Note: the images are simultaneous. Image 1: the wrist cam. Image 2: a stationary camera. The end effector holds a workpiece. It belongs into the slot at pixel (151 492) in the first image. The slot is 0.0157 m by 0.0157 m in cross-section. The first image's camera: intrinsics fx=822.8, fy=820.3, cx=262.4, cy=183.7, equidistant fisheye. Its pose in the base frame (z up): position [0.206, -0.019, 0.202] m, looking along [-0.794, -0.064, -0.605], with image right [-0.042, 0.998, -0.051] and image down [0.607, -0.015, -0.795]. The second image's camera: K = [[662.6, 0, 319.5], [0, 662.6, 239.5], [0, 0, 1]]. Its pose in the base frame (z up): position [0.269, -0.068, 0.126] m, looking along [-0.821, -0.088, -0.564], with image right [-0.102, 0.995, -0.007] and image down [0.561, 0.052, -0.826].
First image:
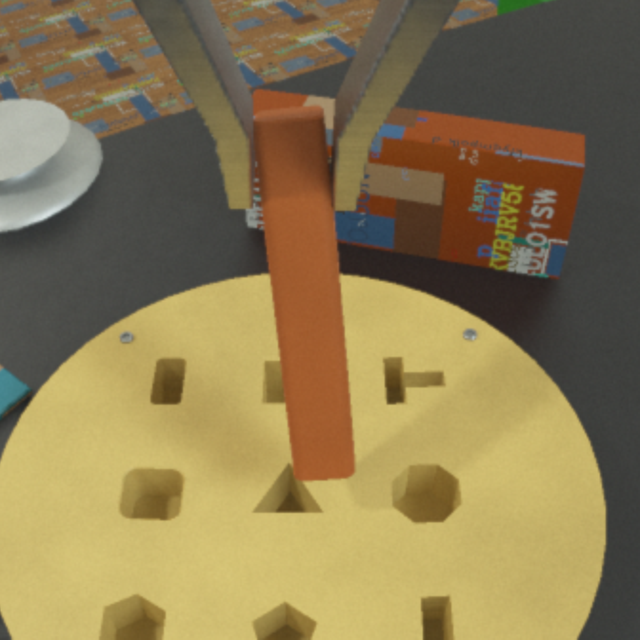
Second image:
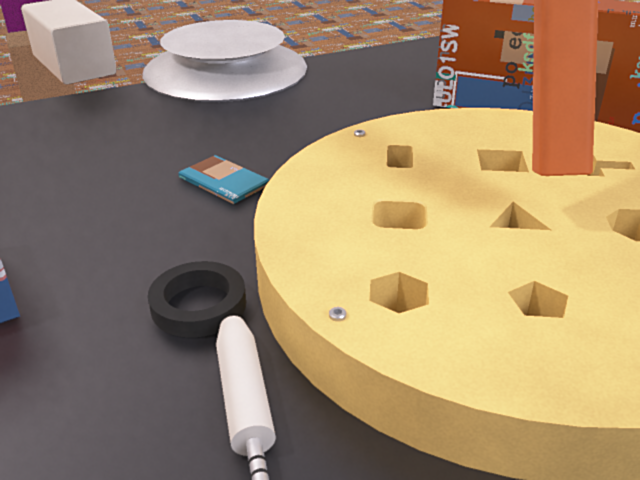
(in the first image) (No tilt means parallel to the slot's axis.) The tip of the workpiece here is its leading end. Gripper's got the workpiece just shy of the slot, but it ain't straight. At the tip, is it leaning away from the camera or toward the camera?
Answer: Toward
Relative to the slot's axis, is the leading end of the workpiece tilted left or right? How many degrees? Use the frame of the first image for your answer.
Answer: Right, 1°
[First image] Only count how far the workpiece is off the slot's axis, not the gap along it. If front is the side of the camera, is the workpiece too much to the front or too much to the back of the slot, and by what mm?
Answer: Too much to the front, 9 mm.
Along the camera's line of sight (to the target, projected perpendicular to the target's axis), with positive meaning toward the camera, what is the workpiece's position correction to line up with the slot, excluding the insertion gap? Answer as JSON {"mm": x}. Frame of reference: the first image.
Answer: {"mm": -9}
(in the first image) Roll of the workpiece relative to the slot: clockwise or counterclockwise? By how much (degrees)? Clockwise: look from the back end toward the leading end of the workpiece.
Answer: 0°
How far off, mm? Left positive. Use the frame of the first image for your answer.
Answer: -43 mm
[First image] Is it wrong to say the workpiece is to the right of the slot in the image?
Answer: No
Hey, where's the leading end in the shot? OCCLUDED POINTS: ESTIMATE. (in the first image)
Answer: (324, 464)
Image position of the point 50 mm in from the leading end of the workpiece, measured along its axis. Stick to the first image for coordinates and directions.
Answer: (305, 270)
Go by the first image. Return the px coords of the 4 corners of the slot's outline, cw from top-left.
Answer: (126, 466), (184, 468), (178, 519), (117, 516)
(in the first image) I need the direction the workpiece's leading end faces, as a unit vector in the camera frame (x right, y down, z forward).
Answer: [0.11, 0.96, 0.25]
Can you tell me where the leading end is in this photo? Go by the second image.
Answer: (561, 173)
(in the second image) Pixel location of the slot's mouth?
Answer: (399, 213)
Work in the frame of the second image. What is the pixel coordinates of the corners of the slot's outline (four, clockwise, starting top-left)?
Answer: (374, 199), (425, 201), (426, 229), (372, 226)
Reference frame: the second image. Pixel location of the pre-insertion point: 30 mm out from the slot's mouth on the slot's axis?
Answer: (406, 121)
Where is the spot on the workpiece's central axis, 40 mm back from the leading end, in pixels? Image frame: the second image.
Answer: (564, 24)
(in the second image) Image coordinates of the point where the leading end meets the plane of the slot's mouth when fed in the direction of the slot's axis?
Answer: (550, 222)
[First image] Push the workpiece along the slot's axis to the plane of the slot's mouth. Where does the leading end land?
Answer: (324, 499)
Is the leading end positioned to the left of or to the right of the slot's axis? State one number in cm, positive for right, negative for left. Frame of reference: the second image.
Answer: 4.4
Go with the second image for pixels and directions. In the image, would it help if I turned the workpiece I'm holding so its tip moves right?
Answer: No
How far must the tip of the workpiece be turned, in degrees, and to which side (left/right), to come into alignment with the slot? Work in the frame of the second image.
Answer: 8 degrees, left
